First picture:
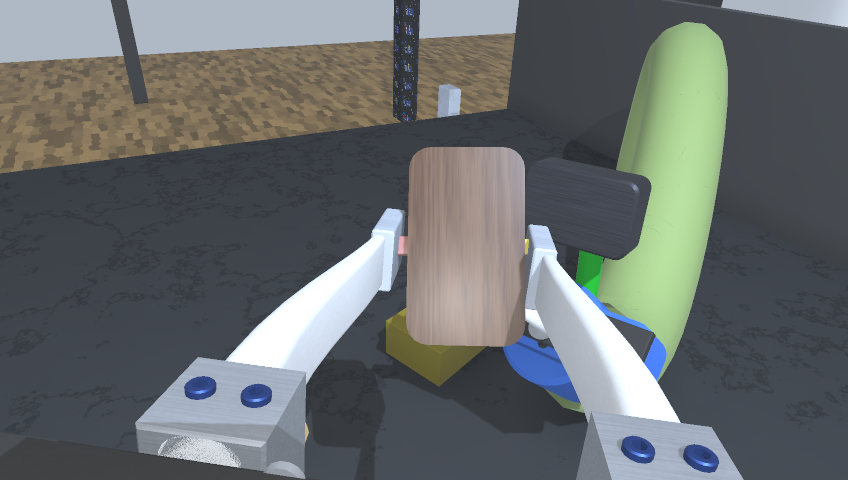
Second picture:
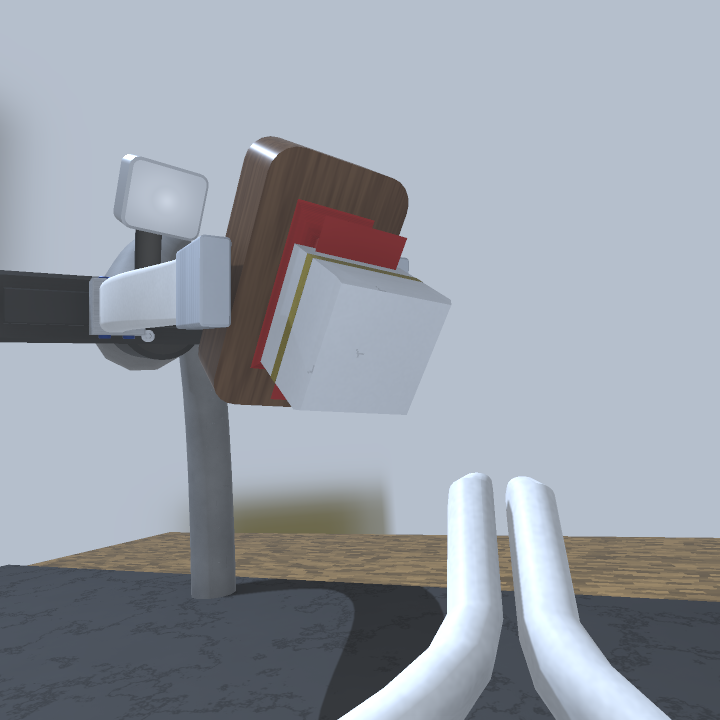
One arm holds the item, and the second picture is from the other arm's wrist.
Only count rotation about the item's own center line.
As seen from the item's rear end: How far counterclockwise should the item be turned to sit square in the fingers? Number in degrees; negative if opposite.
-6
